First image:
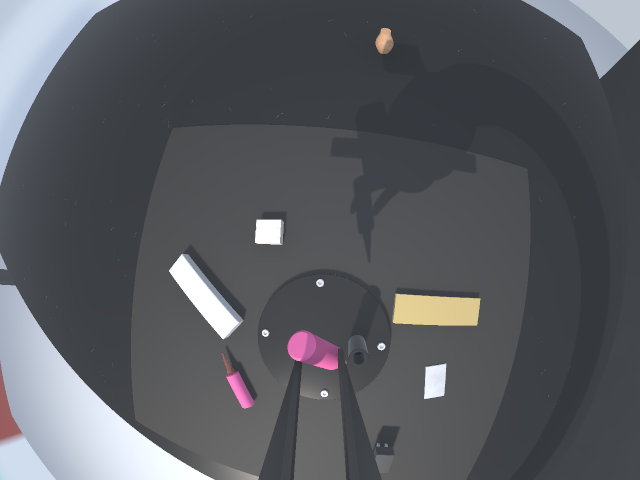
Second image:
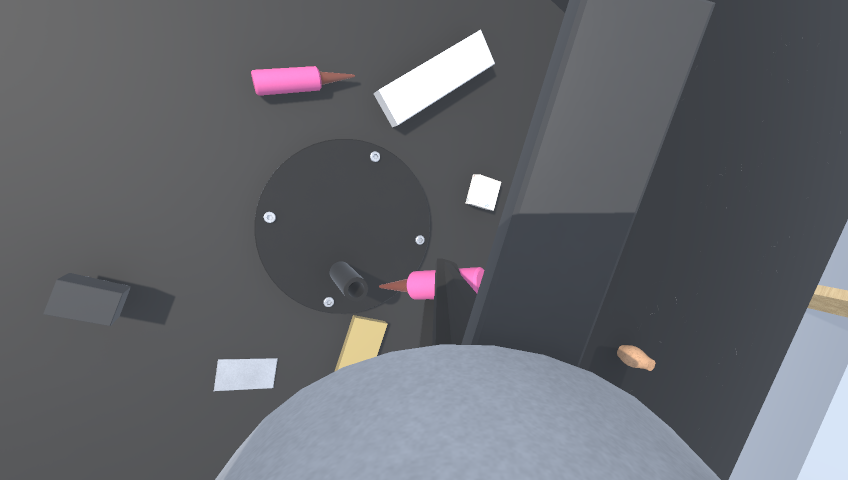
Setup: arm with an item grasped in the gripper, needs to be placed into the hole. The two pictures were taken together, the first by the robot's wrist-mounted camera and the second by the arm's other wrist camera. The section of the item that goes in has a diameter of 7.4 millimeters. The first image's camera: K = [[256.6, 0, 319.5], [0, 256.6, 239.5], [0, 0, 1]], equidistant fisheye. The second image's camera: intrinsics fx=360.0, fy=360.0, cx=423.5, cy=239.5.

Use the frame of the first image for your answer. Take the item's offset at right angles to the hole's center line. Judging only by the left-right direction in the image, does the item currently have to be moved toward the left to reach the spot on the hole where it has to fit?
No
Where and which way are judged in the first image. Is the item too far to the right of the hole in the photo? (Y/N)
N
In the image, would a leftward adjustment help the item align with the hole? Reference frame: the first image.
No
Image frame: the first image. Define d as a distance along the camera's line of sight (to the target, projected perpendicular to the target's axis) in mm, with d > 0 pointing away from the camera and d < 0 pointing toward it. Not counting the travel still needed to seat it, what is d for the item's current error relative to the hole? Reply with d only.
-5
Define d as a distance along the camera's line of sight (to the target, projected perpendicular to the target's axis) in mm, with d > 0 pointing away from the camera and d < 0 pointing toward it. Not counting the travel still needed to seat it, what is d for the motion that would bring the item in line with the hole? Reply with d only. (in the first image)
5
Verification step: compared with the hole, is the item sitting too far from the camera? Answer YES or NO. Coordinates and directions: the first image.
NO
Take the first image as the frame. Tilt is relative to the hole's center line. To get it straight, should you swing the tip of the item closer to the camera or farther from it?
closer
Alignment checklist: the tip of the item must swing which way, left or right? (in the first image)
left
